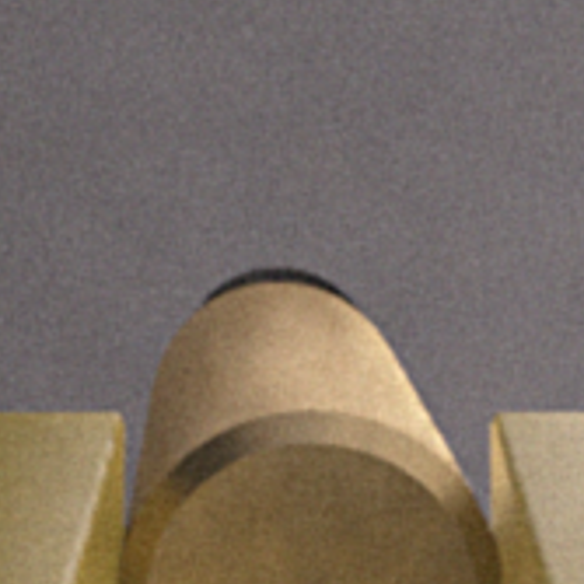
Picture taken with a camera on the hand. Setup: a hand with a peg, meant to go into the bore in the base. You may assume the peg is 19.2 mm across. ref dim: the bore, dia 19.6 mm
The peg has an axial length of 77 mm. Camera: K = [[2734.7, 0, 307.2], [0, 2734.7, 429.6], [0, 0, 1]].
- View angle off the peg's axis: 7.5°
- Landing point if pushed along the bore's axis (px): (277, 366)
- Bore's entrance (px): (277, 366)
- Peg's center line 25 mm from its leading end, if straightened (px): (276, 430)
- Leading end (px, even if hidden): (276, 406)
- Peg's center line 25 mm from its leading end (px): (285, 454)

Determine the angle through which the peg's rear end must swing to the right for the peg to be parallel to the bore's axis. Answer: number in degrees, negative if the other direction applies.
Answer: -1.3
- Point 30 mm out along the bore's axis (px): (277, 383)
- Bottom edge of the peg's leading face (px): (276, 511)

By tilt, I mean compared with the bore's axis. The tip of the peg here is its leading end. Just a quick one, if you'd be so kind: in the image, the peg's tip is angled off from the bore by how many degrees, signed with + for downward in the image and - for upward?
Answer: -3.7°

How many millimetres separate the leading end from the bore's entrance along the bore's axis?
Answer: Can't tell exactly when looking along the axis: roughly 47 to 75 mm. A look from the side would help.
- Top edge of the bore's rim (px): (277, 266)
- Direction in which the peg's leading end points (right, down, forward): [-0.03, -0.14, 0.99]
